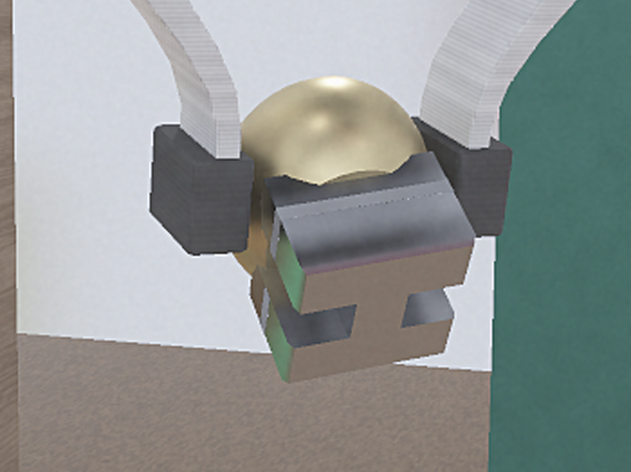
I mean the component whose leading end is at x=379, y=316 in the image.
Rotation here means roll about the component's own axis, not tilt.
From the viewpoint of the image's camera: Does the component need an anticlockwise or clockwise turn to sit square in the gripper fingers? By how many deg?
clockwise, 9°

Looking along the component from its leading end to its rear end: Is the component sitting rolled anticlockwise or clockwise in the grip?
anticlockwise

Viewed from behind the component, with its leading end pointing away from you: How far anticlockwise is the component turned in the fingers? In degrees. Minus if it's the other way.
-9

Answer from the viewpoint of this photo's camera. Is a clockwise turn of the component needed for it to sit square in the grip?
yes
